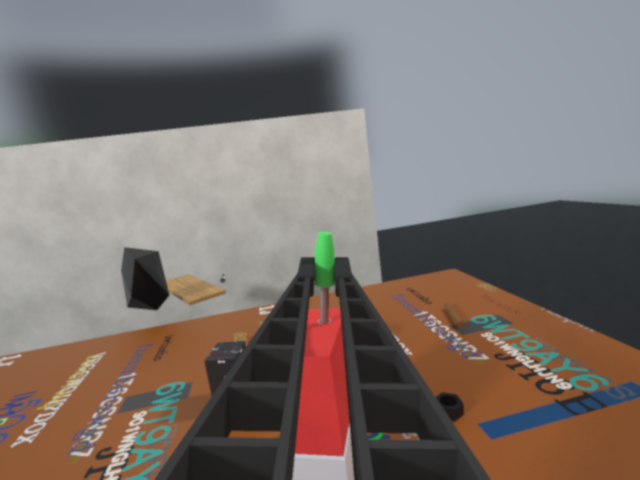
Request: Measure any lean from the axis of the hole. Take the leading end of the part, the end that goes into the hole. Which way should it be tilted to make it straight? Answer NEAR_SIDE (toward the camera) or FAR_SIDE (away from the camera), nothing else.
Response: NEAR_SIDE
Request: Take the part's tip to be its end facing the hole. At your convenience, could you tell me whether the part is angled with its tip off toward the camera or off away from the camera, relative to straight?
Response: Away
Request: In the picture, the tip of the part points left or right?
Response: left
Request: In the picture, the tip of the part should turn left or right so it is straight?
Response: right
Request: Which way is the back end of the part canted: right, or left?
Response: It's canted right.
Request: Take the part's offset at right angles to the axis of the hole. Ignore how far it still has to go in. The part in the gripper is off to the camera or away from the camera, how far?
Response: To the camera, 2.2 mm.
